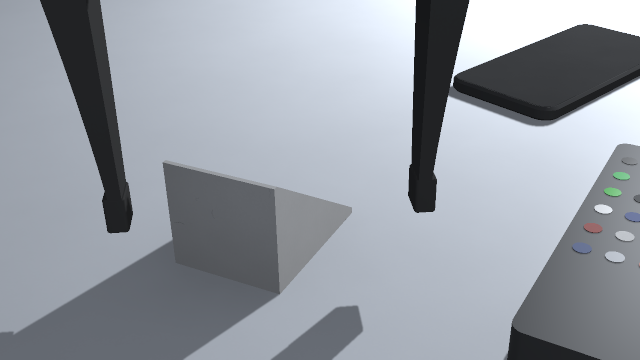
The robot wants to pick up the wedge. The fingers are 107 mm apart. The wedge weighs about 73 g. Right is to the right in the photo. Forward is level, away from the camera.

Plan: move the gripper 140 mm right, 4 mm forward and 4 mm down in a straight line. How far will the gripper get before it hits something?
About 21 mm
